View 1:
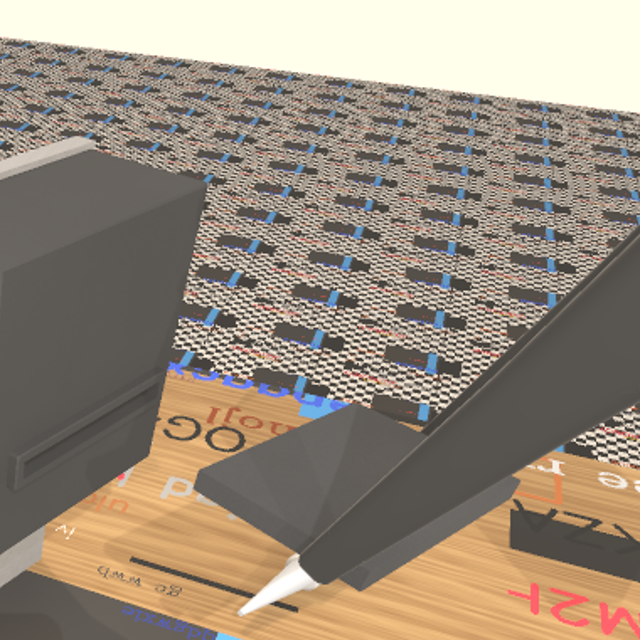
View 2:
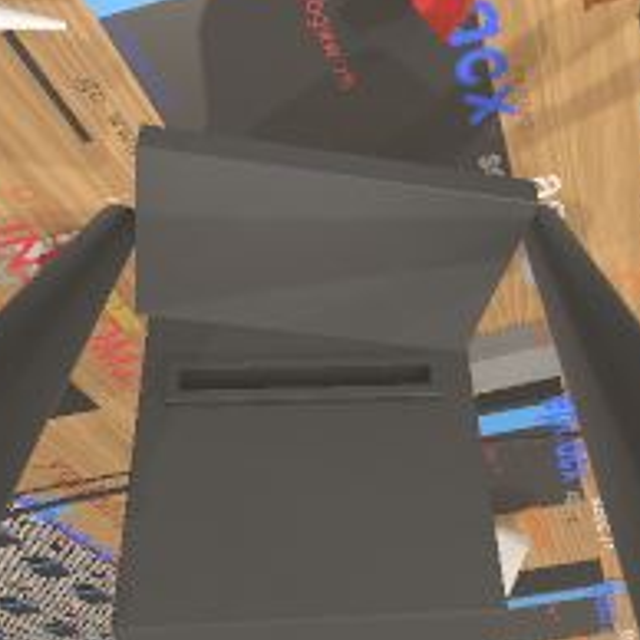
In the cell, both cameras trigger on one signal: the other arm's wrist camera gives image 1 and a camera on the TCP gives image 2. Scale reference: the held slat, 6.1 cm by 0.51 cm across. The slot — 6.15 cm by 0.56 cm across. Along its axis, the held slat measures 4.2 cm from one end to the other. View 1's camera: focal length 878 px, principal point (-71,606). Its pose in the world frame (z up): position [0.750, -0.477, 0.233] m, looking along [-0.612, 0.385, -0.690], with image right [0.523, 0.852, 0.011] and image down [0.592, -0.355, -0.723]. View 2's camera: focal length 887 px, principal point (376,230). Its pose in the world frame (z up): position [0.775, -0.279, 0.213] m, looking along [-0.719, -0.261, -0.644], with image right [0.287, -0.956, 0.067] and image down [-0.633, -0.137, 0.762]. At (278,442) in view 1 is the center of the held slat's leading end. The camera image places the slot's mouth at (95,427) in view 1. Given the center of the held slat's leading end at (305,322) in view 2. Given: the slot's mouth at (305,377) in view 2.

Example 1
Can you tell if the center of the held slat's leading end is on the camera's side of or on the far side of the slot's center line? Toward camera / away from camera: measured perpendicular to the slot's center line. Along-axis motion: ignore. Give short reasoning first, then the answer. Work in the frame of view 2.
View 2: leading end at (305,322), slot at (305,377)
View 1: leading end at (278,442), slot at (95,427)
Let g be the gap along the axis, d the offset away from view 2's camera, and s the offset to the right in view 2
s ≈ -0.1 mm
In view 2 it looks 10.0 mm out along the axis: 0.51 g + 0.86 d = 10.0
In view 1 it looks 40.3 mm out along the axis: 0.89 g + 0.26 d - 0.38 s = 40.3
Solving: g = 50.6 mm, d = -18.4 mm
Answer: camera's side

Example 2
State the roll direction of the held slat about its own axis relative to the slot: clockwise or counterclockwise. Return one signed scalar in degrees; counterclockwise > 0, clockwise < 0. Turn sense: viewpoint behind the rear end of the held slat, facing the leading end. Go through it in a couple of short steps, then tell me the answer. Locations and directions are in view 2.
Across its leading end, its midline runs from (138,303) to (463,340)
Matched to the slot, that would run from (136,312) to (462,331)
So it's rolled about 4° clockwise
Answer: -4

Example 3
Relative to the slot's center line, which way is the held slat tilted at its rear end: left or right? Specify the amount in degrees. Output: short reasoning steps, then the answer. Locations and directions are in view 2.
Leading end at (305,322)
30 mm back along its center line: (331,218)
If it were straight, that would be at (306,216)
The difference has a component of 25.4 px right
At about 6.24 px/mm, that's 25.4 / 6.24 = 4.1 mm
Its rear end leans asin(4.1 / 30) = 8° that way, so its leading end points left
Answer: right, 8°

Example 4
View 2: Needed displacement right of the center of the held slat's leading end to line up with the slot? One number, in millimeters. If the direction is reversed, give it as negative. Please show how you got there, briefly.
Leading end at (305,322), slot at (305,377)
Gap along the axis ≈ 50.9 mm
Pushed straight in, it lands at (304,448)
Its miss has a component of 0.5 px left
Scale that way ≈ 4.24 px/mm
Offset = 0.5 / 4.24 = 0.1 mm
Answer: 0.1
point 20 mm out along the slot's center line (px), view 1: (154,456)
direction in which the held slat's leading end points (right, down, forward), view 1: [-0.60, -0.55, 0.58]
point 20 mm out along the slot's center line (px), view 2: (305,331)
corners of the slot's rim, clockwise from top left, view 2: (177,370), (429,364), (431,384), (176,390)
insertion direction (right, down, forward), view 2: [-0.06, 0.65, 0.76]
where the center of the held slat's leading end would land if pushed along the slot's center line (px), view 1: (106,366)
